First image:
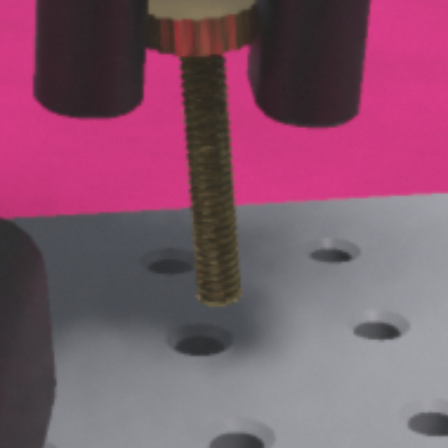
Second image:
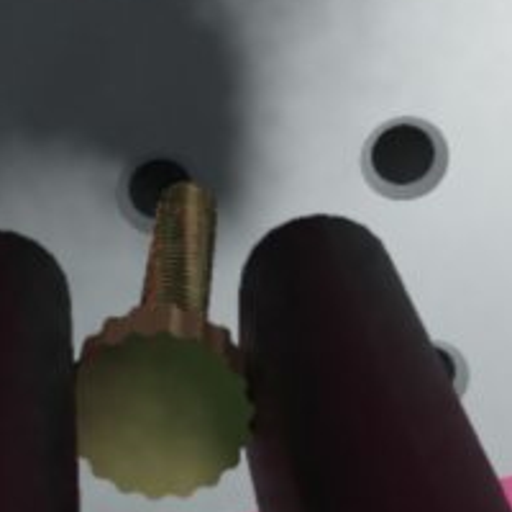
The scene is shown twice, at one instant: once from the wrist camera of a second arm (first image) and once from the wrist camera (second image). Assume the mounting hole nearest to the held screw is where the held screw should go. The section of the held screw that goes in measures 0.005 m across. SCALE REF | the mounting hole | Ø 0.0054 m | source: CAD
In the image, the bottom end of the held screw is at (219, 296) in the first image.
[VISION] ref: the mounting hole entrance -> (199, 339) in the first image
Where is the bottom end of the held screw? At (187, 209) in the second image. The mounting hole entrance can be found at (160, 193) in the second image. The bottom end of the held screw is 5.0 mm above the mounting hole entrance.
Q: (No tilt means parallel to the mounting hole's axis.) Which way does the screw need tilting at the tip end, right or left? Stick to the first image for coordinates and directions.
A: Left

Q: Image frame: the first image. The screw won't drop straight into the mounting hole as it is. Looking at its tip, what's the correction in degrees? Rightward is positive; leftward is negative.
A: -5°

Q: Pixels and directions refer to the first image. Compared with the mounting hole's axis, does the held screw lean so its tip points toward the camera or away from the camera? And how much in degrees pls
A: away, 1°
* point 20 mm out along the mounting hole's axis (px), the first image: (204, 170)
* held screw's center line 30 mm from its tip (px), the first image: (200, 36)
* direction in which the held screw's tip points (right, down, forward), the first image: [0.02, 0.93, 0.36]
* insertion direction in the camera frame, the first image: [-0.07, 0.94, 0.33]
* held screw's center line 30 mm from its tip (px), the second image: (162, 388)
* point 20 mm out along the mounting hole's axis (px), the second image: (167, 293)
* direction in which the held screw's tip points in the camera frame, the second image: [0.03, -0.34, 0.94]
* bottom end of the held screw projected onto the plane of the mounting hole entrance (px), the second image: (185, 187)
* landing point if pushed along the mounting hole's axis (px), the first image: (218, 336)
